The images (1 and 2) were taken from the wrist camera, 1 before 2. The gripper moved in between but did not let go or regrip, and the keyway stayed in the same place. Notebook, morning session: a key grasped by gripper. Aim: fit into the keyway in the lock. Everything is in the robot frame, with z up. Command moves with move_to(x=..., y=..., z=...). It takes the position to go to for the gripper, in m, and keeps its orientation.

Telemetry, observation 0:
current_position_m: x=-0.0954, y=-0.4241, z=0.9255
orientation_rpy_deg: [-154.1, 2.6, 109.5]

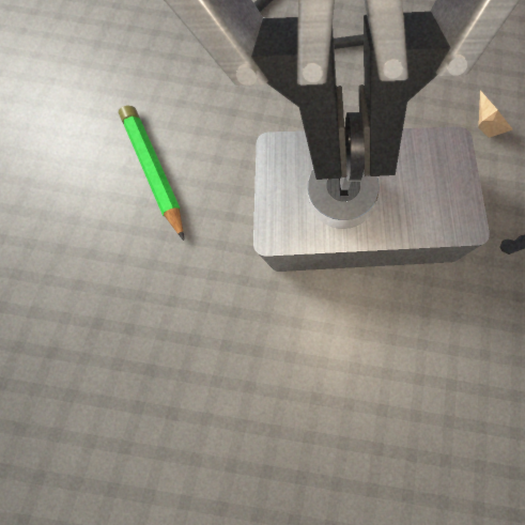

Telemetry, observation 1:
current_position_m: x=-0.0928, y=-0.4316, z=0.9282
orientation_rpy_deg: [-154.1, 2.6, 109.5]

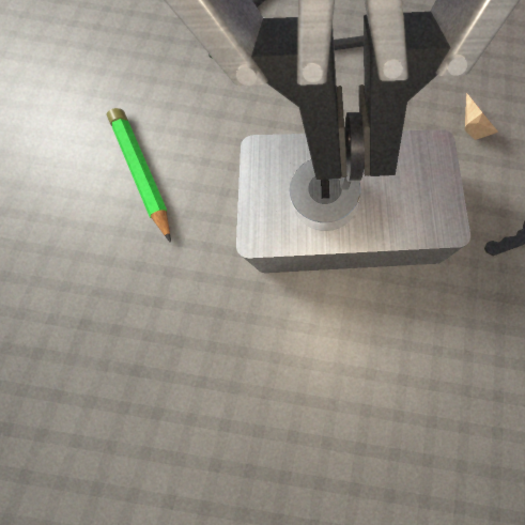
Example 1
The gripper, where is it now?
x=-0.0928, y=-0.4316, z=0.9282
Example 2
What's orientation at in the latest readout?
[-154.1, 2.6, 109.5]
